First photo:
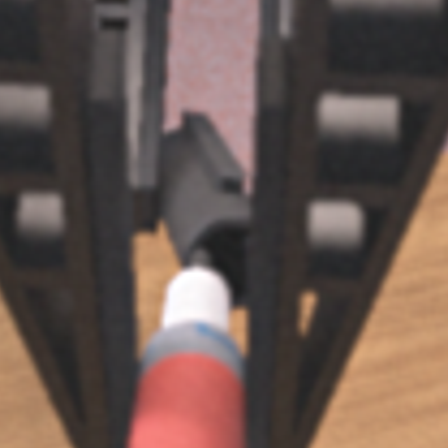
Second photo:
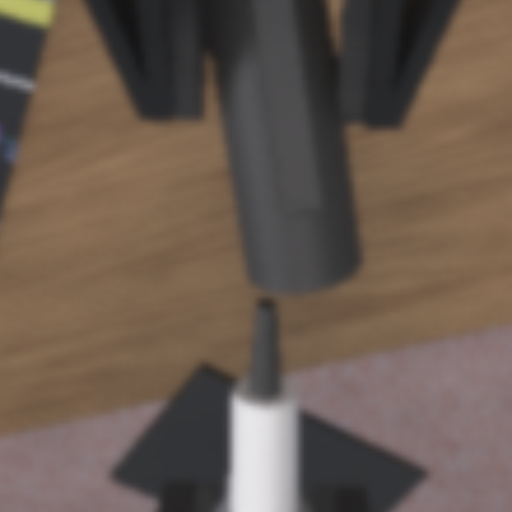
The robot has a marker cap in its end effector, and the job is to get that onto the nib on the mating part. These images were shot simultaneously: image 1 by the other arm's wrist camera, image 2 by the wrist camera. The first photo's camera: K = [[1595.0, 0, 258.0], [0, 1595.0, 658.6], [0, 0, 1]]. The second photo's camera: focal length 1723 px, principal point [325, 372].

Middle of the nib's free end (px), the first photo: [200, 259]
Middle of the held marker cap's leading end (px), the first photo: [233, 263]
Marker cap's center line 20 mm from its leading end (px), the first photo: [206, 213]
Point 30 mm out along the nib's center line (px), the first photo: [207, 158]
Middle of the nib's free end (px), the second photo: [266, 302]
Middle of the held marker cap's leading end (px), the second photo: [305, 270]
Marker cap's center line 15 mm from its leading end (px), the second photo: [281, 111]
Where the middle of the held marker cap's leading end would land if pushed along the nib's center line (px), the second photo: [304, 295]
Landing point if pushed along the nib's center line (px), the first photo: [232, 273]
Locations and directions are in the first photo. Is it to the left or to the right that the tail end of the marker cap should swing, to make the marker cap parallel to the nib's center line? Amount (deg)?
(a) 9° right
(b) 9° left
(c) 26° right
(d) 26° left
a
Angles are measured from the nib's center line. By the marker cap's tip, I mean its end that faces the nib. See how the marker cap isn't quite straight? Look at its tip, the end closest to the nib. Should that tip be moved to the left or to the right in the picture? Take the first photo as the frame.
Left
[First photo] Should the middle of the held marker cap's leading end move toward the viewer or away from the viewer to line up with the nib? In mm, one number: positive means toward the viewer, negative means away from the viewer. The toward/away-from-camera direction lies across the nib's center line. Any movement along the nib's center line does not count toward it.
+1.3
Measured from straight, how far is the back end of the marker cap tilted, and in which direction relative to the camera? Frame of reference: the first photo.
7°, away from the camera
